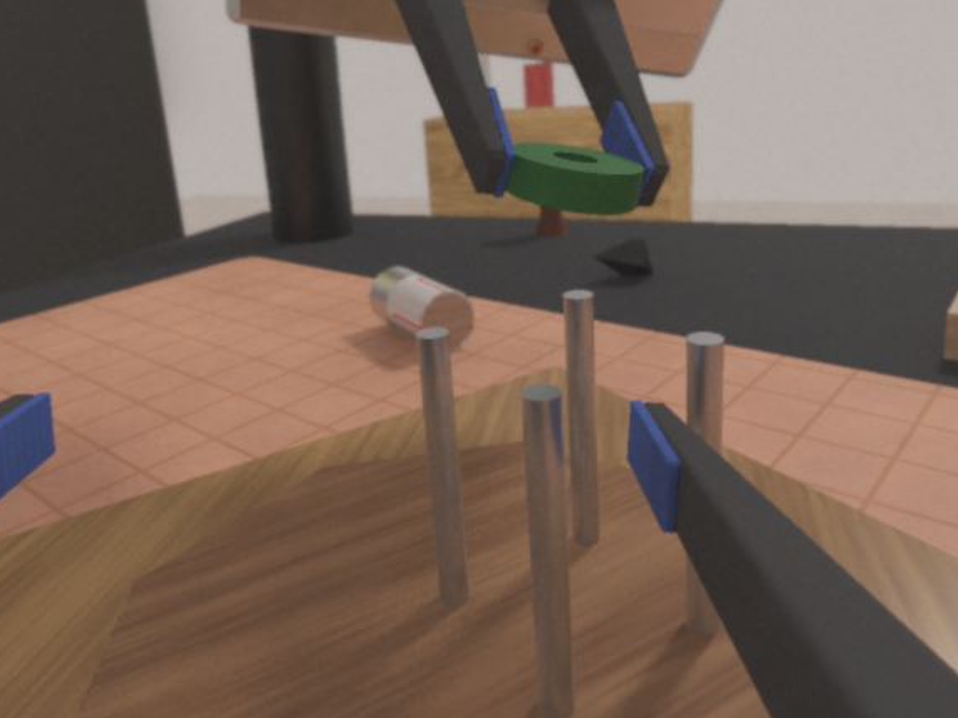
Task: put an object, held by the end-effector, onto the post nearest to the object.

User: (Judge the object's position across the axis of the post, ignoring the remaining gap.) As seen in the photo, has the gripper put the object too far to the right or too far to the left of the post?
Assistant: It has put it too far to the left.
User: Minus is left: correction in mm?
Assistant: 1 mm
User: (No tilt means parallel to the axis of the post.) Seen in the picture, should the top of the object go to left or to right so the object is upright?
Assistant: left
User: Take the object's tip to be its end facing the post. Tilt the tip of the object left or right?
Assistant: Right
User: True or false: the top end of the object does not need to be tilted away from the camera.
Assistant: False
